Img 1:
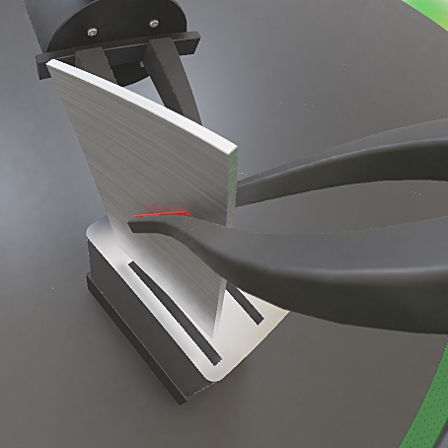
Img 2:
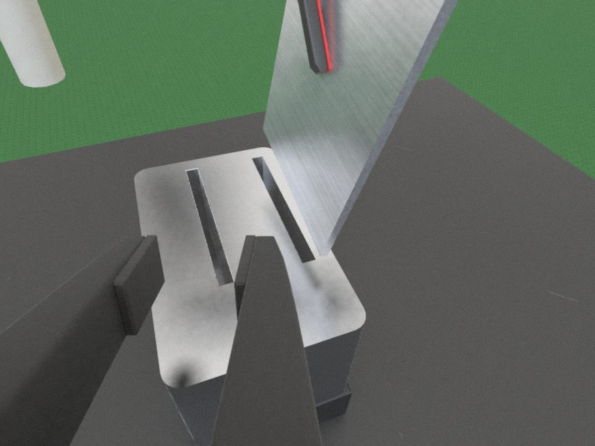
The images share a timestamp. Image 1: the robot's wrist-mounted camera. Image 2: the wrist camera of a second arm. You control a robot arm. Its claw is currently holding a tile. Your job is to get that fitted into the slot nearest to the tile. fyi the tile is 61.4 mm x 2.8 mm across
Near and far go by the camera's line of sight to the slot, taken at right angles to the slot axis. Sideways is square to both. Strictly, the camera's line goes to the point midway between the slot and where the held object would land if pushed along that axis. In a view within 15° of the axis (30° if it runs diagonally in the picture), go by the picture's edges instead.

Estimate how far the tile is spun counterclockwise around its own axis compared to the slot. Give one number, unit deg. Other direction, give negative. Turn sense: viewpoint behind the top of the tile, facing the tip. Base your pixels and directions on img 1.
0.8

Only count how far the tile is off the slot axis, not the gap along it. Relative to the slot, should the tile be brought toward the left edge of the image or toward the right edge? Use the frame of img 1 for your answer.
It should be brought toward the right edge.

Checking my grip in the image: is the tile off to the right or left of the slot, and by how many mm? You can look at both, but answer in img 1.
Left, 7.8 mm

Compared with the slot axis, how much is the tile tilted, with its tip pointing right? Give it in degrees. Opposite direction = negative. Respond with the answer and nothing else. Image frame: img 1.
12.4

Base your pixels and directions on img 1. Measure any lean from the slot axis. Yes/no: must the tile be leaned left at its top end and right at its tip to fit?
no

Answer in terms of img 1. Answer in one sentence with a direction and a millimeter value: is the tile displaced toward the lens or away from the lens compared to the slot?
It is displaced 2.0 mm away from the lens.

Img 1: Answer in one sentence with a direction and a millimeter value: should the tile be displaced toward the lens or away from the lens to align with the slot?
It should be displaced 2.0 mm toward the lens.
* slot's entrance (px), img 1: (174, 310)
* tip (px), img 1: (165, 287)
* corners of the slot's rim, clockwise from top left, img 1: (127, 264), (135, 258), (222, 358), (214, 366)
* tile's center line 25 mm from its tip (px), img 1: (160, 257)
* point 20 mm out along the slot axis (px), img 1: (182, 293)
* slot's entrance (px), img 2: (279, 202)
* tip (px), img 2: (291, 185)
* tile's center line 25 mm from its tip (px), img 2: (307, 131)
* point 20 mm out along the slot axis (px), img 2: (279, 161)
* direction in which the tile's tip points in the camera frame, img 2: [-0.21, 0.59, 0.78]
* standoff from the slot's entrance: 14.4 mm
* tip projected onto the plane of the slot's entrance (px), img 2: (290, 214)
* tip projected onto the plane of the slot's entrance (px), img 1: (160, 300)

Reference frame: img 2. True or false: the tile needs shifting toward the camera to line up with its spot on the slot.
False

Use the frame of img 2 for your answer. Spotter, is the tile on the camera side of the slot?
Yes
